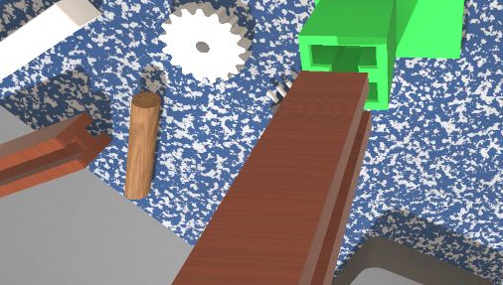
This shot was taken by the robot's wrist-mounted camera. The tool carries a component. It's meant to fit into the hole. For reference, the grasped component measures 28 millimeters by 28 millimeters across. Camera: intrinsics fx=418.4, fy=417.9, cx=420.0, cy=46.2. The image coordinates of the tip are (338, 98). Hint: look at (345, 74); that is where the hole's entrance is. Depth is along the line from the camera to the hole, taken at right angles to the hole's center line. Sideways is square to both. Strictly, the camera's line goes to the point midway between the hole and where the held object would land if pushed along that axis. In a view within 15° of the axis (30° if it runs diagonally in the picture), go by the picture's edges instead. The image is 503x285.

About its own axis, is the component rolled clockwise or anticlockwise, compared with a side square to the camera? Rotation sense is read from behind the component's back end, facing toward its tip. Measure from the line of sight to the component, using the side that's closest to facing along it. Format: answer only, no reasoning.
Anticlockwise
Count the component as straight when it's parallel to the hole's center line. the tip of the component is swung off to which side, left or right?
right
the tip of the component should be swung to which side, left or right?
left
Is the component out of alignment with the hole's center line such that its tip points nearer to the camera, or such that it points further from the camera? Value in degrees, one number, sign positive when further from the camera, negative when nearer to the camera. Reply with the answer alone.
-1.0
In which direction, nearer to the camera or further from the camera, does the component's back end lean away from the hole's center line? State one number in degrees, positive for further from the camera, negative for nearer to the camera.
1.0
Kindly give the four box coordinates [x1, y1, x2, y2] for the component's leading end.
[306, 71, 368, 122]
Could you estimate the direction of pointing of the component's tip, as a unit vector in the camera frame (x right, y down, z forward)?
[0.06, -0.47, 0.88]
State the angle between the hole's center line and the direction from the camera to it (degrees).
33.6
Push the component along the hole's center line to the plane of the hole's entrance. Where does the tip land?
(345, 74)
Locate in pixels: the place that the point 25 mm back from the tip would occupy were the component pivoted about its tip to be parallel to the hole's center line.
(325, 136)
